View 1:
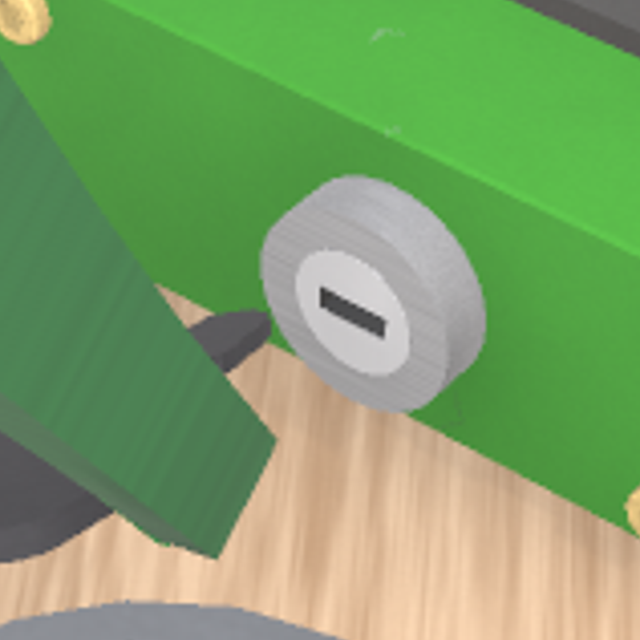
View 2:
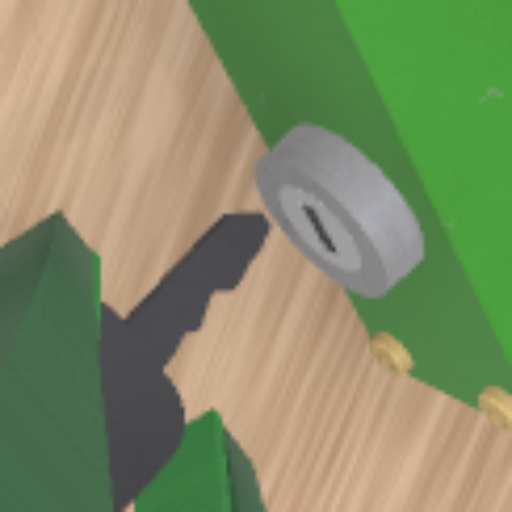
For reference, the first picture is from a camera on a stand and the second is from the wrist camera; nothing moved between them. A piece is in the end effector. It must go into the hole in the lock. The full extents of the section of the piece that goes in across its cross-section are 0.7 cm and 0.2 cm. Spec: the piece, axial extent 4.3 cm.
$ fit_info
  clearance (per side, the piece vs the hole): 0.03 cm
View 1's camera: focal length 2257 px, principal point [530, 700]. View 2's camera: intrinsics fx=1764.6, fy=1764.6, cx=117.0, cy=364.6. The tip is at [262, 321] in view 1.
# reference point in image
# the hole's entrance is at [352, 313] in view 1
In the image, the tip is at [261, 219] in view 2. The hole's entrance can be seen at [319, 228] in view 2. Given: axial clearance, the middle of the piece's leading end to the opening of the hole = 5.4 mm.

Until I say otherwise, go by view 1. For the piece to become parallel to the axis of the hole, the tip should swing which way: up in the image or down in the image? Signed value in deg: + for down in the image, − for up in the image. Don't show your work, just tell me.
-7
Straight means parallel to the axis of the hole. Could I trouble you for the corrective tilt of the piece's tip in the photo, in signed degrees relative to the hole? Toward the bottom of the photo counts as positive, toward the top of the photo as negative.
-7°
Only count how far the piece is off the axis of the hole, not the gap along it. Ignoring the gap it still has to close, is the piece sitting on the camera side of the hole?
No
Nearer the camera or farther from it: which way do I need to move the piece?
Nearer the camera.
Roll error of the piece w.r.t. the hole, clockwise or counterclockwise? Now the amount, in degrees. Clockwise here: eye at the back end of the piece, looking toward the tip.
14° counterclockwise
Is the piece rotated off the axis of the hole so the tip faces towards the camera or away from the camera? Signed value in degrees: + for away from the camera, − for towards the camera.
6
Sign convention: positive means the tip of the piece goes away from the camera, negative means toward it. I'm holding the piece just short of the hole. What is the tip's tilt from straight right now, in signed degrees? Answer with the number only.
6
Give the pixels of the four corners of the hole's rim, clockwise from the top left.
[320, 285], [386, 319], [385, 341], [319, 307]
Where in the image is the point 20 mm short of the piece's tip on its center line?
[110, 407]
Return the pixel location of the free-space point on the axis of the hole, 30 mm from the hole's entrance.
[137, 494]
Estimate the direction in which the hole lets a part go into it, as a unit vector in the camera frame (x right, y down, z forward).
[0.56, -0.60, 0.57]
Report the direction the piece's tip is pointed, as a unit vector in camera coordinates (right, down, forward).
[0.56, -0.48, 0.67]
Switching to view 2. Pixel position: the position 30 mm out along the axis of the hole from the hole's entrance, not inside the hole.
[133, 402]
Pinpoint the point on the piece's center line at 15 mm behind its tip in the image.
[178, 309]
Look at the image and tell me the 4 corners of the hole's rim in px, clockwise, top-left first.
[300, 202], [313, 208], [339, 254], [325, 248]
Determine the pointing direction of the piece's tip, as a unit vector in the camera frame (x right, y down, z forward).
[0.64, -0.69, 0.34]
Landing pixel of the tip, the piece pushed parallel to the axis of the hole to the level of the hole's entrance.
[294, 188]
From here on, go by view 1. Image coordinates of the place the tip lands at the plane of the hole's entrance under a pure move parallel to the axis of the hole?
[298, 291]
